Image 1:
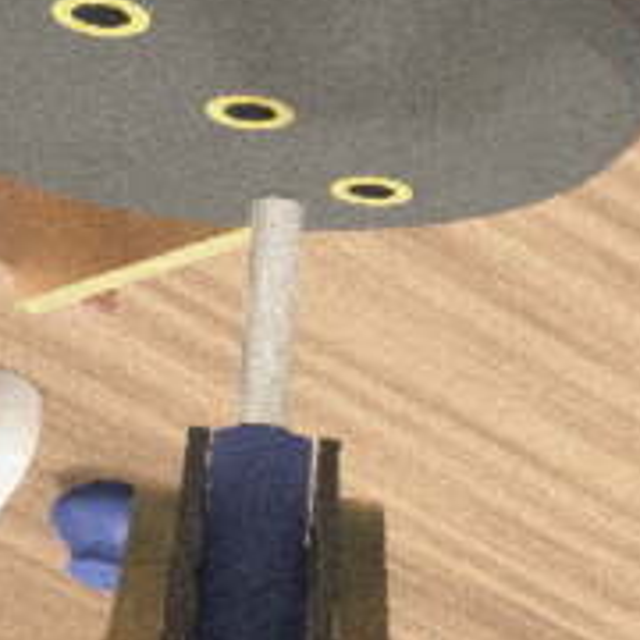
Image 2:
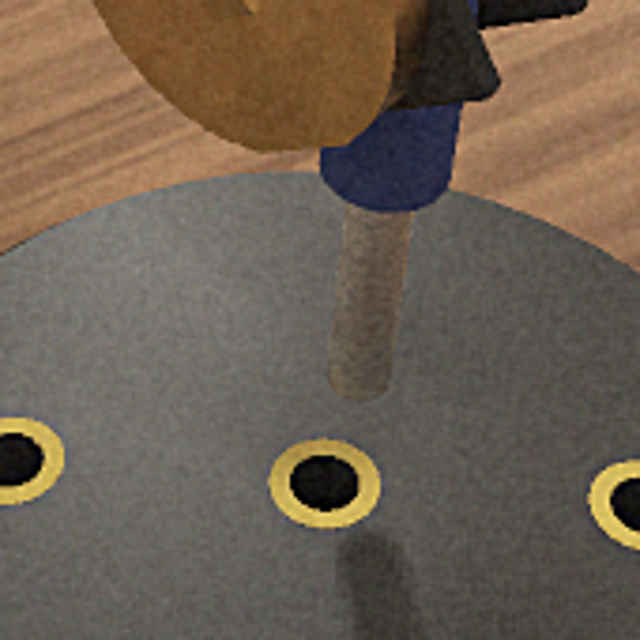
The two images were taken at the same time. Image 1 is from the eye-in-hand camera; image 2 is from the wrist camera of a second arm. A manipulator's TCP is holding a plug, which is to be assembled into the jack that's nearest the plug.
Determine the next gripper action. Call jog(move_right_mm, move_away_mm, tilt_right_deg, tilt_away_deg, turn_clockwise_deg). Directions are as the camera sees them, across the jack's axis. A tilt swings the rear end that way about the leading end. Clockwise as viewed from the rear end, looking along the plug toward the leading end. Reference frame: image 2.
jog(-1.6, -2.3, -2, 1, 0)
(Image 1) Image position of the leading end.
[278, 197]
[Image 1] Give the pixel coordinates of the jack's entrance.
[250, 112]
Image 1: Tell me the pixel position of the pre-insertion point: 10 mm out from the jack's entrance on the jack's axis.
[239, 233]
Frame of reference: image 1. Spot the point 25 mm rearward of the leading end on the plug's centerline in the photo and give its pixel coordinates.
[255, 537]
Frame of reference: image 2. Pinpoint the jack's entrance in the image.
[324, 483]
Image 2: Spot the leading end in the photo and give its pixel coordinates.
[357, 383]
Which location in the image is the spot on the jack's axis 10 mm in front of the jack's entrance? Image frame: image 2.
[331, 372]
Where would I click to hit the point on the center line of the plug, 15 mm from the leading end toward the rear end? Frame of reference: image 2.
[380, 206]
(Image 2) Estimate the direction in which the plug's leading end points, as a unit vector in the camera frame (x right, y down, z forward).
[-0.06, 0.82, 0.58]
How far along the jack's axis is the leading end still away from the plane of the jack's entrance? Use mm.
7 mm
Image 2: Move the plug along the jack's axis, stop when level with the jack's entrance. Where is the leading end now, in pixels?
[352, 457]
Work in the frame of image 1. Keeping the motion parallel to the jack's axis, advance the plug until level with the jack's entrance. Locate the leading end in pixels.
[284, 115]
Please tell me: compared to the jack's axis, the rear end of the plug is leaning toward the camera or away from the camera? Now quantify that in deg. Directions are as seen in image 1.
away, 2 deg
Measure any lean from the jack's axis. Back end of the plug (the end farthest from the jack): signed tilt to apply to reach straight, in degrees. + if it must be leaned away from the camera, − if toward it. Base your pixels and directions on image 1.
-2°
